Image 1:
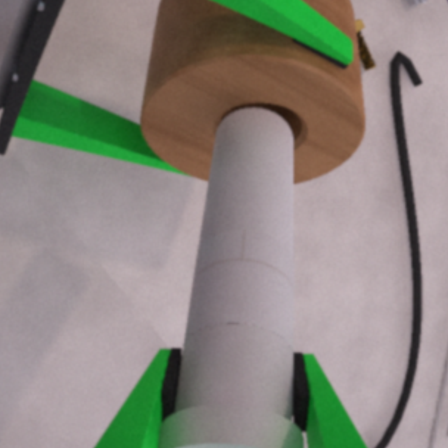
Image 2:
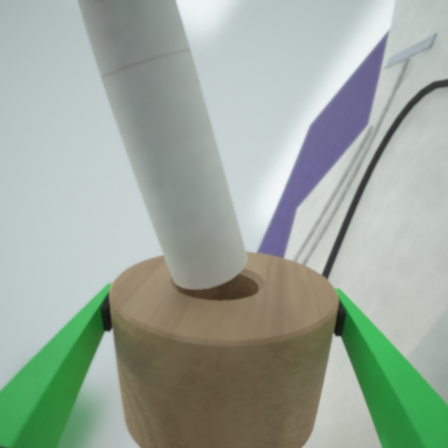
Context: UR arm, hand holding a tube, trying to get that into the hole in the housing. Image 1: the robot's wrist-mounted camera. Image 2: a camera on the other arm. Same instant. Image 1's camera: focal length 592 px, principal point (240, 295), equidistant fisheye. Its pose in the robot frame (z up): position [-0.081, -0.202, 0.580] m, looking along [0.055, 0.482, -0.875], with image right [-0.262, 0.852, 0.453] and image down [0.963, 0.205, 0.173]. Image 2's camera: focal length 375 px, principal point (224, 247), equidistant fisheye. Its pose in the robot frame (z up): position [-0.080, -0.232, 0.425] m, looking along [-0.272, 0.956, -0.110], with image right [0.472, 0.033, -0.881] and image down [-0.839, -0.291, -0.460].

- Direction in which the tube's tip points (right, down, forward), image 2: [0.25, 0.85, 0.46]
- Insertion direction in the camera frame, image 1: [0.03, -0.94, 0.34]
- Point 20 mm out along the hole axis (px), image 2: (219, 221)
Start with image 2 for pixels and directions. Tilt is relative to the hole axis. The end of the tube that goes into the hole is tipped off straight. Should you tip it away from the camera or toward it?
toward
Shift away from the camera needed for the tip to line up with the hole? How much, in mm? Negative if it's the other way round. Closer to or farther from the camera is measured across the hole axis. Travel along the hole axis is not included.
+4
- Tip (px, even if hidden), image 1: (254, 138)
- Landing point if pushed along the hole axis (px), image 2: (210, 284)
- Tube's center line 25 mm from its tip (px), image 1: (250, 188)
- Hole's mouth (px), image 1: (260, 131)
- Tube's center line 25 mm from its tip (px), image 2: (187, 196)
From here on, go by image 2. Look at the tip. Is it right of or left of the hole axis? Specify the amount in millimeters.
Left, 3 mm
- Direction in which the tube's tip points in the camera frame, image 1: [0.06, -0.77, 0.64]
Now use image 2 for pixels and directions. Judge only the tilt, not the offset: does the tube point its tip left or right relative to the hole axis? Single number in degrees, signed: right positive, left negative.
+17
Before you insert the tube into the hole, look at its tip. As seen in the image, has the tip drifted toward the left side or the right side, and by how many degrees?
The right side, 17 degrees
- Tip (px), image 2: (210, 268)
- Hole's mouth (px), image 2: (217, 280)
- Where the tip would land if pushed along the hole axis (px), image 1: (254, 124)
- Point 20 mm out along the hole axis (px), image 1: (259, 183)
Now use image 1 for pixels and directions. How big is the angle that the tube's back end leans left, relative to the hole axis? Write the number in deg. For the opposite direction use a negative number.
+1
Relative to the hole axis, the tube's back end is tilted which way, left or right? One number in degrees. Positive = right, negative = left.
-1
